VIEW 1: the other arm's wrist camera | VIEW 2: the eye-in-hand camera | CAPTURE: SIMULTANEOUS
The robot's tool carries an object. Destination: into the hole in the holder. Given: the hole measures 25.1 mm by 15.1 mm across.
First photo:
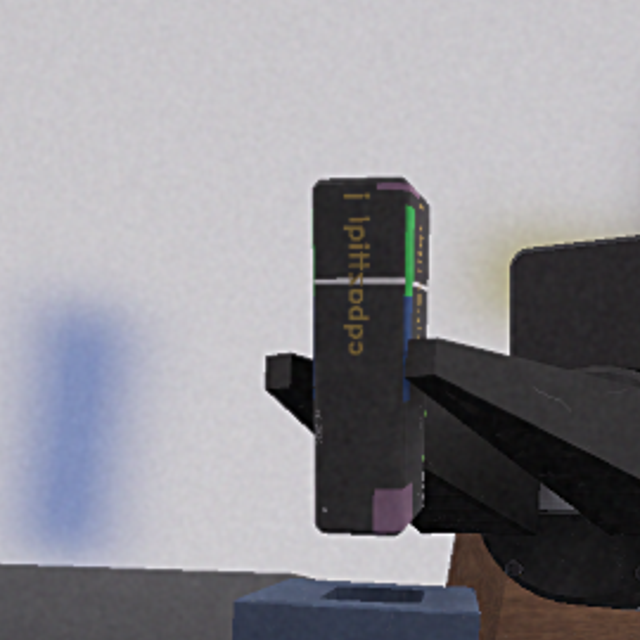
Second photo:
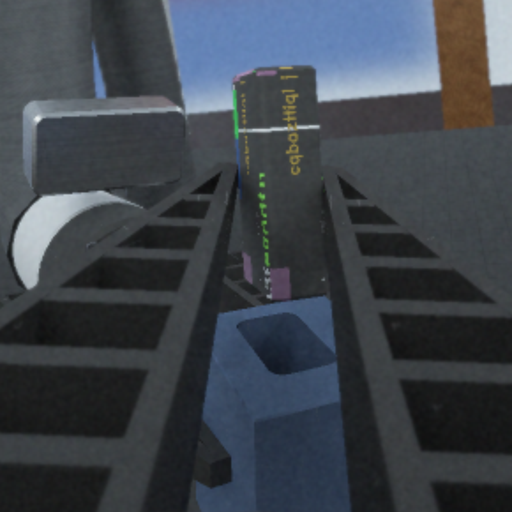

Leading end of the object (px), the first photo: (371, 521)
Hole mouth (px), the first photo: (376, 594)
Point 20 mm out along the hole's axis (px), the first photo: (381, 467)
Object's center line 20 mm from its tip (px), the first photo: (372, 389)
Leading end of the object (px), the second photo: (285, 287)
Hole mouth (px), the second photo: (284, 341)
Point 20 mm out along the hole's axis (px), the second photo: (283, 253)
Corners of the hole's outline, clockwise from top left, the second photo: (232, 322), (292, 310), (342, 361), (274, 377)
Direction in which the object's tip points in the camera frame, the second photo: [0.07, 1.00, -0.02]
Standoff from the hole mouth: 11.5 mm
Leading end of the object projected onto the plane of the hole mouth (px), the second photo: (286, 336)
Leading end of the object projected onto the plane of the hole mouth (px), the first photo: (368, 594)
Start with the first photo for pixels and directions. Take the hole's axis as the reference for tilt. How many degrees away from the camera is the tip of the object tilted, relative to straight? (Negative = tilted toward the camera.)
10°
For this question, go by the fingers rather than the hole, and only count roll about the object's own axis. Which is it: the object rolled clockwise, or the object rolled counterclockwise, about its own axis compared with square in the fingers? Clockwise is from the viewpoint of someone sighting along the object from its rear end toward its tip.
Counterclockwise
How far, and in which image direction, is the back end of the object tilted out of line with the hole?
2° to the left
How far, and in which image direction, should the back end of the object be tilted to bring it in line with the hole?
2° to the right
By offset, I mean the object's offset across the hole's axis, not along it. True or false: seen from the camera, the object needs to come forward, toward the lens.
False
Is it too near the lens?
Yes
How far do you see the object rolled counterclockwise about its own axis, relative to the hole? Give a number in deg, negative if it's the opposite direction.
-5
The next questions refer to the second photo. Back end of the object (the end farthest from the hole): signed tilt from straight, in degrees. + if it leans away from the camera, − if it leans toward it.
10°
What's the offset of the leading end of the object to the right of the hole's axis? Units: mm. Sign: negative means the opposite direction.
0.4
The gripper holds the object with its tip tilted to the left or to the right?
The tip is tilted to the right.
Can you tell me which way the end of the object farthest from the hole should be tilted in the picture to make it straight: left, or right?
Right
